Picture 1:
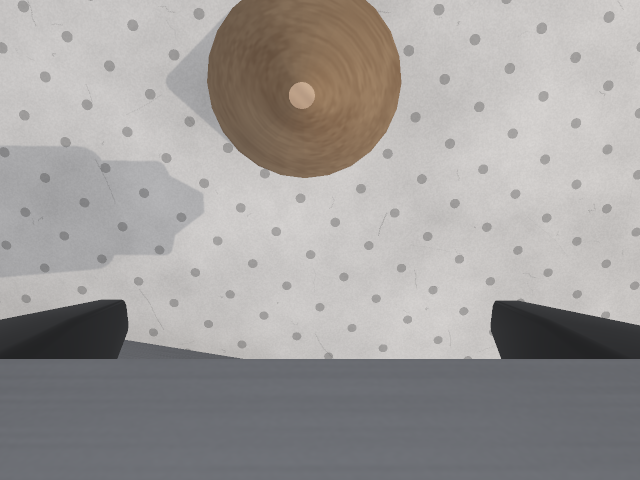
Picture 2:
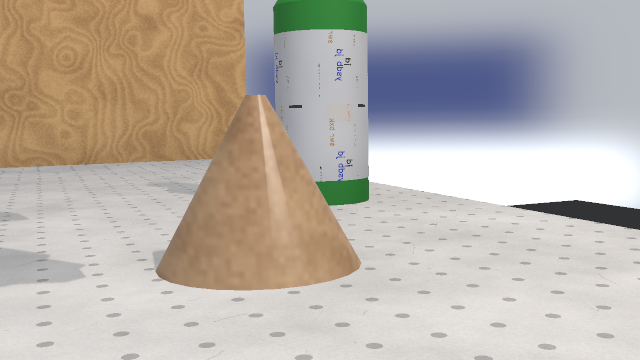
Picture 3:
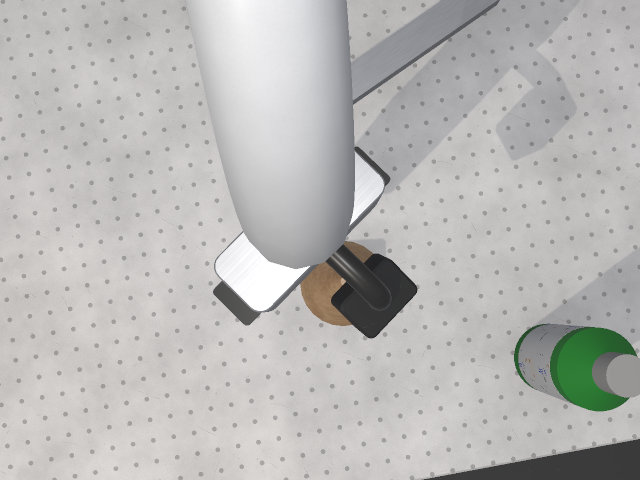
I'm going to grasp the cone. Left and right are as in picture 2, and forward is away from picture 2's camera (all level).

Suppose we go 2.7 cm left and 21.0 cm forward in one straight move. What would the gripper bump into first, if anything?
Nothing
